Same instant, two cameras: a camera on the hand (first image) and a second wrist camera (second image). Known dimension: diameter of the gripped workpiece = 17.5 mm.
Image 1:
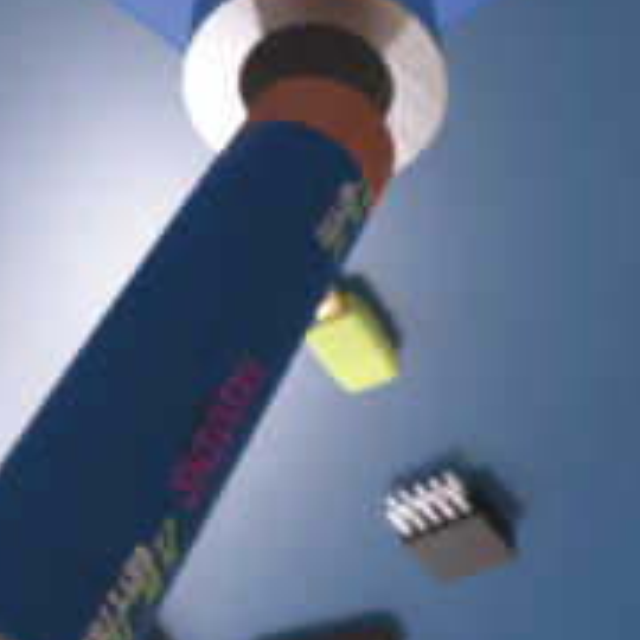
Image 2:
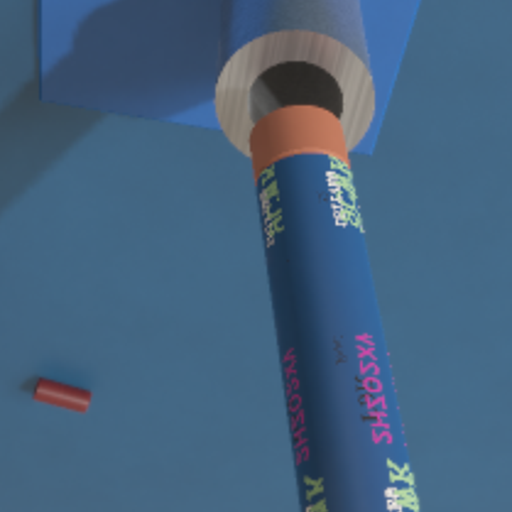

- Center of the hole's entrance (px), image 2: [295, 104]
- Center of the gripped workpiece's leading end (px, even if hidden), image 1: [323, 139]
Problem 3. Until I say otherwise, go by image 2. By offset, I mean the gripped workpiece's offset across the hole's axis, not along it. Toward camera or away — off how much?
1 mm toward the camera.
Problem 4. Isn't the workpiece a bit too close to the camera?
Yes
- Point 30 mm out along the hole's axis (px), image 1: [315, 238]
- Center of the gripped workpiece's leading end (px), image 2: [295, 133]
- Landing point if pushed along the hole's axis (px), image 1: [322, 89]
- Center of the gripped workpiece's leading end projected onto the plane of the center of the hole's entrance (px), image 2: [293, 101]
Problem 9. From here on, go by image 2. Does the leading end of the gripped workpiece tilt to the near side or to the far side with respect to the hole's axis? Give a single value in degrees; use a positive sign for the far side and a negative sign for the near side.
-16.5
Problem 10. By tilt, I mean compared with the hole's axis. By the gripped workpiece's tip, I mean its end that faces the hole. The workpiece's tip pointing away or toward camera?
toward
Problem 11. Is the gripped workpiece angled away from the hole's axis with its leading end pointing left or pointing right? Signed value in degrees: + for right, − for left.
-5.3
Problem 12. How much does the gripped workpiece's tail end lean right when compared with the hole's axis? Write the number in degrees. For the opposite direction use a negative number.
5.3
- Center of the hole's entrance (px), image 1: [315, 88]
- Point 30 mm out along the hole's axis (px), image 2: [300, 200]
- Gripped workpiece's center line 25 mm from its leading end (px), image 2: [314, 246]
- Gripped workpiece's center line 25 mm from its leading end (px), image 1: [252, 252]
